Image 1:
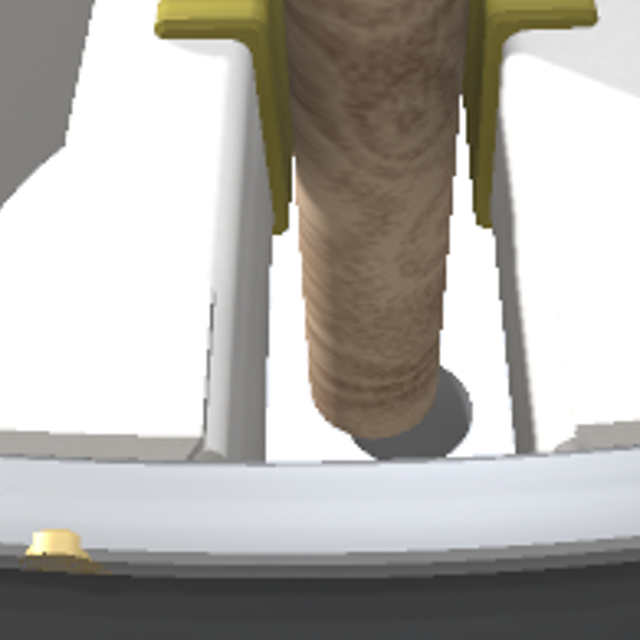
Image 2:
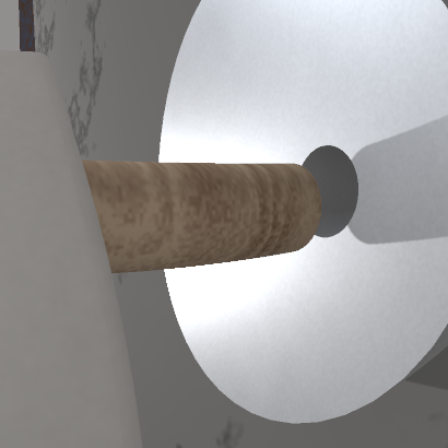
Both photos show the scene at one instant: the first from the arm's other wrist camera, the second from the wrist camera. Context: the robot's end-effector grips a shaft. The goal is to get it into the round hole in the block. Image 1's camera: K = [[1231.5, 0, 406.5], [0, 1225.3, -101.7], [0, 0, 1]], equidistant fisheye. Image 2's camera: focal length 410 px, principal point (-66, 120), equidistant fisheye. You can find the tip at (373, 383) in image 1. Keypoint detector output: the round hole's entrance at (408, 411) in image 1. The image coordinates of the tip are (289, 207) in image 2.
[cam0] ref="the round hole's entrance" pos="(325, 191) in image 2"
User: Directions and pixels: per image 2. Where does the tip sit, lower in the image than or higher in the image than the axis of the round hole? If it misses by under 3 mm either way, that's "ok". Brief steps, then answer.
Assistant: Tip at (289, 207), round hole at (325, 191)
Gap along the axis ≈ 6.7 mm
Pushed straight in, it lands at (312, 206)
Its miss has a component of 13.5 px down in the image
Scale that way ≈ 5.73 px/mm
Offset = 13.5 / 5.73 = 2.4 mm
Answer: ok

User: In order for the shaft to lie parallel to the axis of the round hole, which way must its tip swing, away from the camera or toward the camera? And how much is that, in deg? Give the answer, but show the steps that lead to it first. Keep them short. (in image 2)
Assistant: If it were straight, the shaft would be seen about 43° from end-on
It's seen about 41° from end-on
Its back end leans 43 - 41 = 2° toward the camera, so its tip points away from the camera
Answer: Toward, 2 deg

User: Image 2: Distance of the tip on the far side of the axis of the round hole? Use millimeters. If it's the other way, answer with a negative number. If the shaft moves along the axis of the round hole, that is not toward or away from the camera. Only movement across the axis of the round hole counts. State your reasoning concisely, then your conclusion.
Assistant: Image 2: tip at (289, 207), round hole at (325, 191)
Image 1: tip at (373, 383), round hole at (408, 411)
Let g be the gap along the axis, d the offset away from image 2's camera, and s the offset downward in image 2
s ≈ 2.4 mm
In image 2 it looks 6.7 mm out along the axis: 0.61 g + 0.79 d - 0.02 s = 6.7
In image 1 it looks -4.1 mm across the axis (right is positive): -0.82 d - 0.57 s = -4.1
Solving: g = 6.7 mm, d = 3.3 mm
Answer: 3.3

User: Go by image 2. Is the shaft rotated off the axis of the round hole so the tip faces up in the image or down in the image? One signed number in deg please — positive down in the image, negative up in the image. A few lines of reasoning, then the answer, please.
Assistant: Tip at (289, 207)
30 mm back along its center line: (151, 216)
If it were straight, that would be at (148, 214)
The difference has a component of 1.9 px down in the image
At about 7.15 px/mm, that's 1.9 / 7.15 = 0.3 mm
Its back end leans asin(0.3 / 30) = 1° that way, so its tip points up in the image
Answer: -1

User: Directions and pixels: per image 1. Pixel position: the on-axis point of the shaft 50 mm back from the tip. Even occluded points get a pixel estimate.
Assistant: (375, 100)

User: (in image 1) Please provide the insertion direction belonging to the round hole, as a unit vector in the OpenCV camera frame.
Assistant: [0.00, 0.81, 0.59]

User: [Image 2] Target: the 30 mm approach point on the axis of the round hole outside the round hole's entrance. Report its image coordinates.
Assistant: (199, 196)

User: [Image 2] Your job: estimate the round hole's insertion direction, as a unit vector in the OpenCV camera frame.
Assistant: [1.00, 0.05, -0.05]

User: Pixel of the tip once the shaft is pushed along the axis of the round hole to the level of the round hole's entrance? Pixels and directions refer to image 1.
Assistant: (374, 411)
